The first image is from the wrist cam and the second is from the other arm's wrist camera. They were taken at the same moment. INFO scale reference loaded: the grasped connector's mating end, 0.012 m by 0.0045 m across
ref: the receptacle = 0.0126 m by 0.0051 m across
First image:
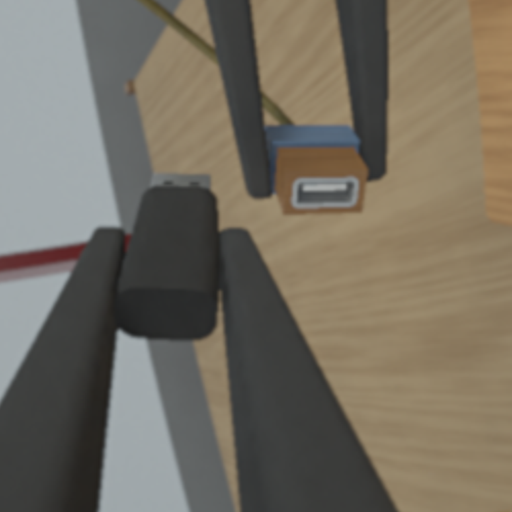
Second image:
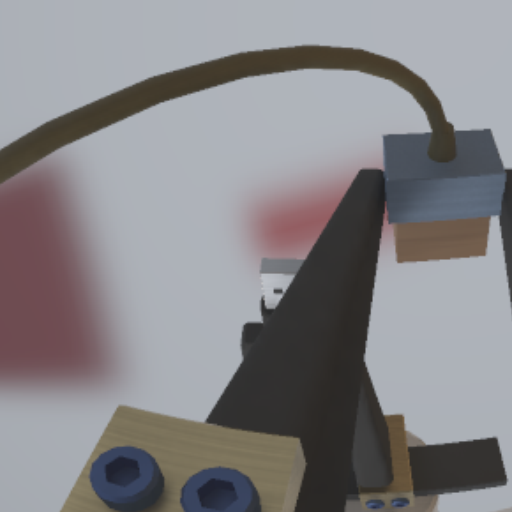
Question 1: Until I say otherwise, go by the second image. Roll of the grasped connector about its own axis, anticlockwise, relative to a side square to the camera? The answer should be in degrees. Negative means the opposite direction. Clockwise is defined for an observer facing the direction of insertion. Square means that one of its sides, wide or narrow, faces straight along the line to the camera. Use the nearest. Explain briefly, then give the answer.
Across its leading end, its midline runs from (260,264) to (318,266)
Square to the camera, that would run from (260,267) to (318,263)
So it's rolled about 8° anticlockwise
Answer: 8
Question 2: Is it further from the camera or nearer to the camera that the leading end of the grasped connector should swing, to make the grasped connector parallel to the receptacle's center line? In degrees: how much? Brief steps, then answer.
Leading end at (289,265)
10 mm back along its center line: (293,296)
If it were straight, that would be at (295,294)
The difference has a component of 2.4 px nearer to the camera
At about 3.56 px/mm, that's 2.4 / 3.56 = 0.7 mm
Its back end leans asin(0.7 / 10) = 4° that way, so its leading end points further from the camera
Answer: Nearer, 4°
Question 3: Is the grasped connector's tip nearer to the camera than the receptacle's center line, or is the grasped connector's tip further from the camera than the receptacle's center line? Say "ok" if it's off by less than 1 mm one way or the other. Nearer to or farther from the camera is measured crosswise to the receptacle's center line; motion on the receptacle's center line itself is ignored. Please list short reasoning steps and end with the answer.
The second image: leading end at (289,265), receptacle at (438,240)
The first image: leading end at (182,183), receptacle at (325,192)
Let g be the gap along the axis, d the offset away from the second image's camera, and s the offset to the right in the second image
s ≈ -31.2 mm
In the second image it looks 7.6 mm out along the axis: 0.67 g - 0.72 d - 0.14 s = 7.6
In the first image it looks -14.1 mm out along the axis: 0.49 g + 0.76 d + 0.42 s = -14.1
Solving: g = 2.0 mm, d = -2.6 mm
Answer: Nearer
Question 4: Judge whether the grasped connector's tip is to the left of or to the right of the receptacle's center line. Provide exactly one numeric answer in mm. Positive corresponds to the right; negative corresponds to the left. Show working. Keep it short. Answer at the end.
Leading end at (289,265), receptacle at (438,240)
Gap along the axis ≈ 1.9 mm
Pushed straight in, it lands at (287,259)
Its miss has a component of 152.3 px to the left
Scale that way ≈ 4.87 px/mm
Offset = 152.3 / 4.87 = 31.3 mm
Answer: -31.3
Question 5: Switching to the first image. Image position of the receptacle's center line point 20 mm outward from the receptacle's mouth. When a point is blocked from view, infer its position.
(346,238)
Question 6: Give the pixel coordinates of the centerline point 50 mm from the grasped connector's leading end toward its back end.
(165,313)
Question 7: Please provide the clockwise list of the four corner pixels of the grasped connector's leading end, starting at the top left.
(153,172), (211,174), (210,193), (153,192)
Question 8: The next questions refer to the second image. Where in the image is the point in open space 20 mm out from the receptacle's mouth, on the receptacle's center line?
(435,297)
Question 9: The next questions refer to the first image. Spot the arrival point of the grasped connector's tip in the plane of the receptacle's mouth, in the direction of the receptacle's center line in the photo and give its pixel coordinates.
(182,179)
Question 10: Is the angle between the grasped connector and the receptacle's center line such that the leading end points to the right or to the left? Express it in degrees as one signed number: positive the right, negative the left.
2
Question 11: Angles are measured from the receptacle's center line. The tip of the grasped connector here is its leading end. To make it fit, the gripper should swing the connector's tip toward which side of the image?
Left
